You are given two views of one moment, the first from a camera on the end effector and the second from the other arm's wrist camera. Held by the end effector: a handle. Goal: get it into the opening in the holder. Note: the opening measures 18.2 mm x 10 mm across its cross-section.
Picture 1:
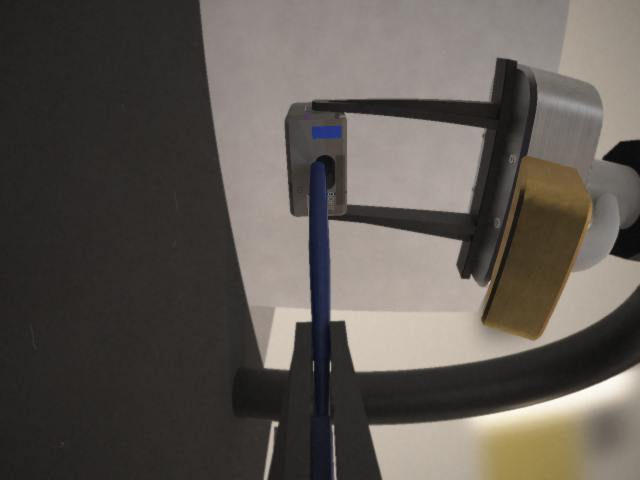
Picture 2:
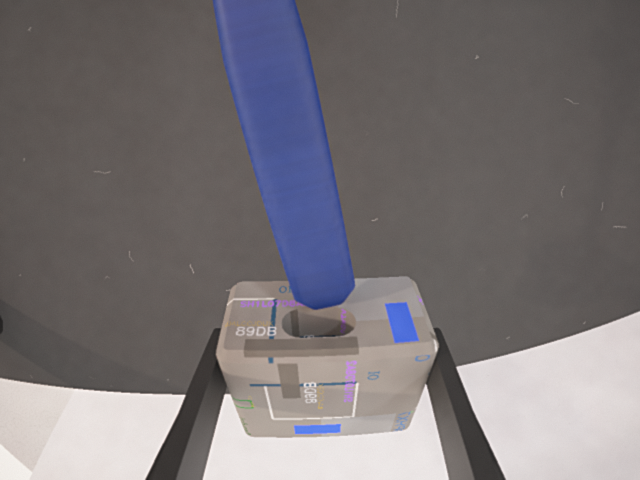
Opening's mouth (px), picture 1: (325, 172)
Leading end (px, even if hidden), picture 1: (318, 171)
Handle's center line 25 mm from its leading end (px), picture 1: (318, 201)
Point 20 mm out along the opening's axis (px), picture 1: (326, 188)
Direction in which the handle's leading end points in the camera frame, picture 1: [-0.02, -0.65, 0.76]
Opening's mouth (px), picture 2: (318, 322)
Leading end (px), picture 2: (327, 301)
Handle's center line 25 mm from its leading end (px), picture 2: (304, 213)
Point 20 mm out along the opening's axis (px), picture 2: (317, 255)
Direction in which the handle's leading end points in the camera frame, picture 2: [0.19, 0.83, 0.52]
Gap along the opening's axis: 0.4 cm
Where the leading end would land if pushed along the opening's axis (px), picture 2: (327, 312)
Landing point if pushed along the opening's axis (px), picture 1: (318, 168)
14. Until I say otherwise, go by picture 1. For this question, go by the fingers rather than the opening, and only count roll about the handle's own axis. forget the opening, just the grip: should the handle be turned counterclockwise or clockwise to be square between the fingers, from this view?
clockwise
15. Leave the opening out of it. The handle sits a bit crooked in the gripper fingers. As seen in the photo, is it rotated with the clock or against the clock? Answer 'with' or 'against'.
against
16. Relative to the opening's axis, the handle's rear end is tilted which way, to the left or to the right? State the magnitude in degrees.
Left, 1 deg
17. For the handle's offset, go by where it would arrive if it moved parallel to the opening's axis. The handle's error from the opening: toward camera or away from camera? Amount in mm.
Toward camera, 2 mm.
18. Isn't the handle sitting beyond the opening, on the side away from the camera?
No
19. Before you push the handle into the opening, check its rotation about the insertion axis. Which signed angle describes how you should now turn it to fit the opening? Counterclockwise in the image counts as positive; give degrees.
-4°
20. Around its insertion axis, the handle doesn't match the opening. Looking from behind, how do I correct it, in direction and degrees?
Clockwise by 4°
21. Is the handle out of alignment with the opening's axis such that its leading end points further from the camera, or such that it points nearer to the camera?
Nearer
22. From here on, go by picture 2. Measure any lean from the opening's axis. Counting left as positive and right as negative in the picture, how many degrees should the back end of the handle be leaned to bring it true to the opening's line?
-11°
